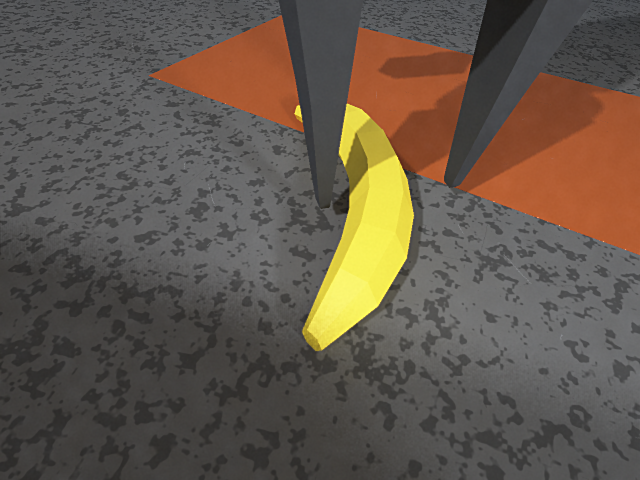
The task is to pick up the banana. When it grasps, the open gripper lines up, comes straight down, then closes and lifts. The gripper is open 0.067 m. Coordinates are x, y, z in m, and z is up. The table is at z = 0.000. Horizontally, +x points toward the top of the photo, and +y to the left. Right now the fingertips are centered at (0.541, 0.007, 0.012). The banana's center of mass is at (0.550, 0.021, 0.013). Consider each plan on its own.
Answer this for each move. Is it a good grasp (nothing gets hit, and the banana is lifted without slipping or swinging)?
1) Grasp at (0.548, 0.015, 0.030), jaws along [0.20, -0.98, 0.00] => No
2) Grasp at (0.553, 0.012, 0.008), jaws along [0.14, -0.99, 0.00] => Yes
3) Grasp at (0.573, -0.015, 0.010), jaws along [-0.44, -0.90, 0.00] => No
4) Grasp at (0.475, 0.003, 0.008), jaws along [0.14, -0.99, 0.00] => No
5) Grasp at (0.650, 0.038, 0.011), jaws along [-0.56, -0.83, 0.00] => No
